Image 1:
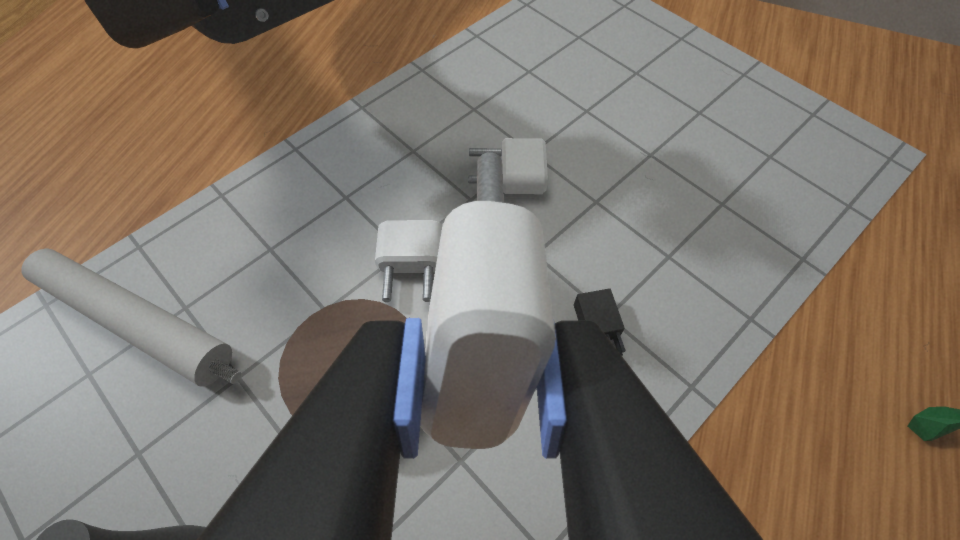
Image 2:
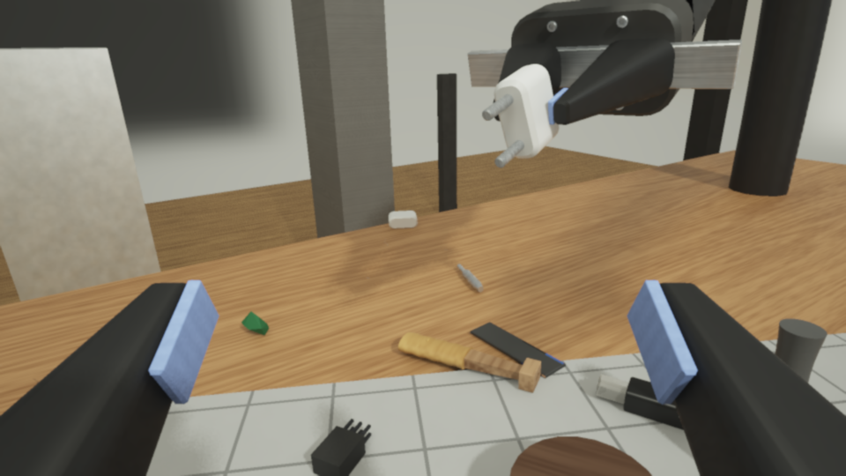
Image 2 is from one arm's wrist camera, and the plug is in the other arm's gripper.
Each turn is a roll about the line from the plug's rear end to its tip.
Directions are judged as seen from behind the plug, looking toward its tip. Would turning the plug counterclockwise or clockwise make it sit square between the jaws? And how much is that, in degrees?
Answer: 10° counterclockwise
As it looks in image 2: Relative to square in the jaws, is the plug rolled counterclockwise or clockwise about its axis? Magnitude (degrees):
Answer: 10° counterclockwise
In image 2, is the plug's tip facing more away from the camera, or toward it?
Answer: Toward
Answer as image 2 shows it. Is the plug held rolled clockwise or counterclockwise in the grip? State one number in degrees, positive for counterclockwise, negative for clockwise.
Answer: +10
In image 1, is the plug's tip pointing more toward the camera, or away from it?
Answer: Away
